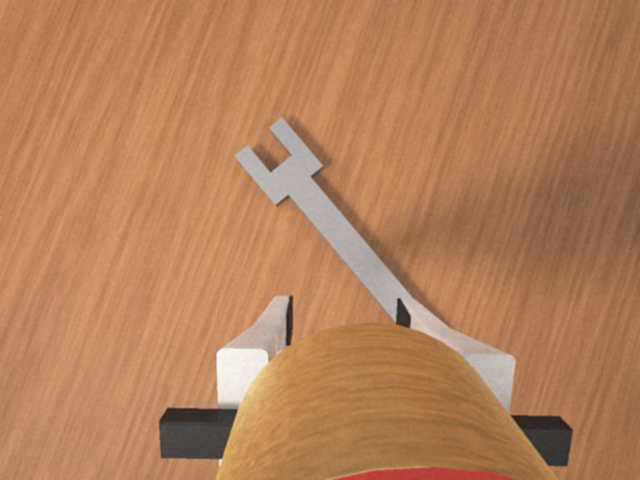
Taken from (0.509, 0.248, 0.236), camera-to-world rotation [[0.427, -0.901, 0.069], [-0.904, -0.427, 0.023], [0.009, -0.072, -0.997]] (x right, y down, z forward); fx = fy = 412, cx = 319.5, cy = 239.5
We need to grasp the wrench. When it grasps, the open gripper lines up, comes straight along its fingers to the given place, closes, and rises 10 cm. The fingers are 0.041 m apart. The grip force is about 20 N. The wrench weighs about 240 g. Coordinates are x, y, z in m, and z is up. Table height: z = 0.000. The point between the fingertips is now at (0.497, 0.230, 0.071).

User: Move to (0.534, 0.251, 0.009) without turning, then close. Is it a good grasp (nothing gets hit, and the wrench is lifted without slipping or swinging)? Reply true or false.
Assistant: false
